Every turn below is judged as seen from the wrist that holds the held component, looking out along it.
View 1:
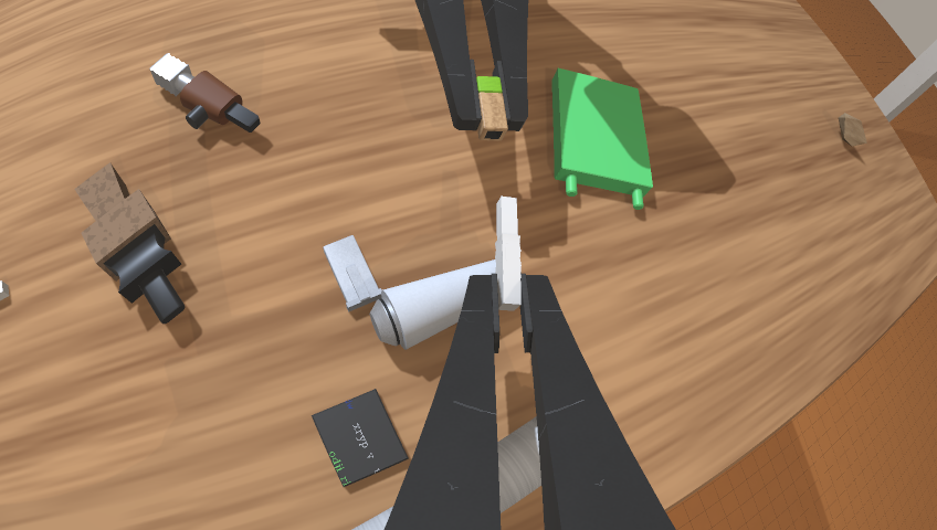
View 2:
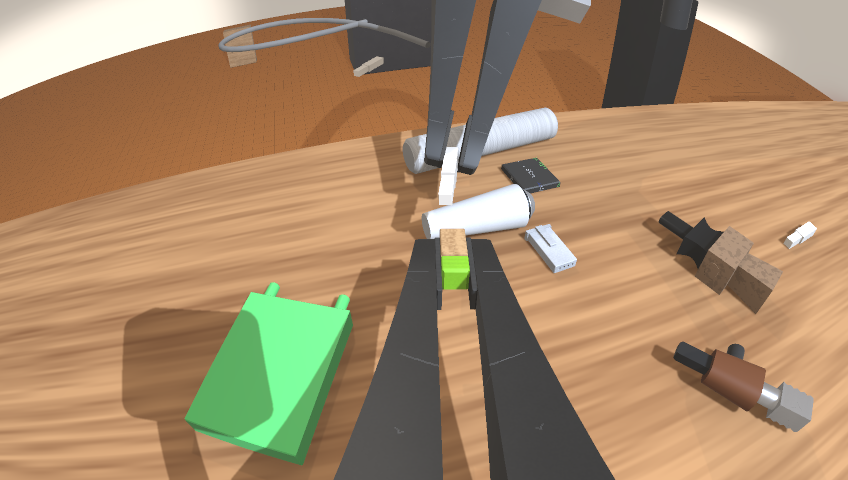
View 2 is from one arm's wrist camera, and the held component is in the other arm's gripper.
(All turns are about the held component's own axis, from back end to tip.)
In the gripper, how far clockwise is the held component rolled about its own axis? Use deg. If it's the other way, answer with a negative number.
15
